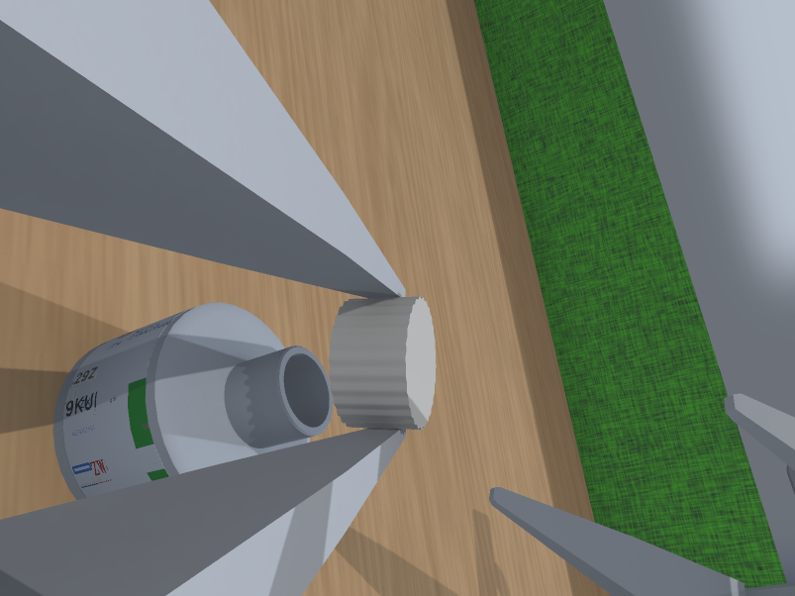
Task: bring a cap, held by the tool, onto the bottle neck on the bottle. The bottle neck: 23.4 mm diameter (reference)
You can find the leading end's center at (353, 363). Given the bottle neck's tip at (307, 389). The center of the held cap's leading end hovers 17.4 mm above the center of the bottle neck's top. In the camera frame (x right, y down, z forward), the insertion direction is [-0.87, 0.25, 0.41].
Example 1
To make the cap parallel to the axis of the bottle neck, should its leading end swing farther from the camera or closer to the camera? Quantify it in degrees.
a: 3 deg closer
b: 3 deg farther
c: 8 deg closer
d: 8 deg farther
d
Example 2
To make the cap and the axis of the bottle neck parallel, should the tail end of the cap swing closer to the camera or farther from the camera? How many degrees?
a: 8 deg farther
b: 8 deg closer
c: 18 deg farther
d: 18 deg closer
b
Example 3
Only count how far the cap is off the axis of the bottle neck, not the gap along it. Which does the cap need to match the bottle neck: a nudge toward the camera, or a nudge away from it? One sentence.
It needs a nudge away from the camera.
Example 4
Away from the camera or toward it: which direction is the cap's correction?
Away from the camera.
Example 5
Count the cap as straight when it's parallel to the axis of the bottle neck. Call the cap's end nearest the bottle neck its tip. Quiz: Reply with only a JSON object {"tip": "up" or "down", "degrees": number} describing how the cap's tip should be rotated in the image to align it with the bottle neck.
{"tip": "down", "degrees": 15}
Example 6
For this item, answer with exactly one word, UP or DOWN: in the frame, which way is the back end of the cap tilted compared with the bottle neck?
DOWN
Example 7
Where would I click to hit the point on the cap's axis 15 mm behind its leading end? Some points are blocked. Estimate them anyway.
(416, 362)
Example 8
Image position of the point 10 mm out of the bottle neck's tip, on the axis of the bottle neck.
(341, 380)
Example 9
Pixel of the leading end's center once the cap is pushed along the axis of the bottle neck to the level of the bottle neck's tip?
(292, 380)
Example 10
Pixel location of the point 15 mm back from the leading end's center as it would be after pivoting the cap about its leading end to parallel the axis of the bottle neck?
(410, 346)
